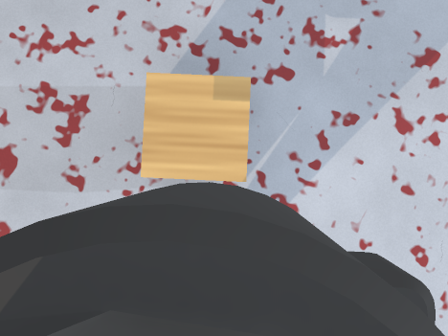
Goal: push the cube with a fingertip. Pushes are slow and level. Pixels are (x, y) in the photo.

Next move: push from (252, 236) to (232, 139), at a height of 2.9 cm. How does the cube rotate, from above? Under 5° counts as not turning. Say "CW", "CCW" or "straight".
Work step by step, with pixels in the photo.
In the photo, it goes mostly up.
The center of mass is at (199, 129).
The push's line passes right of the center of mass.
Pushing up, right of the center of mass, turns it counterclockwise.
Answer: CCW
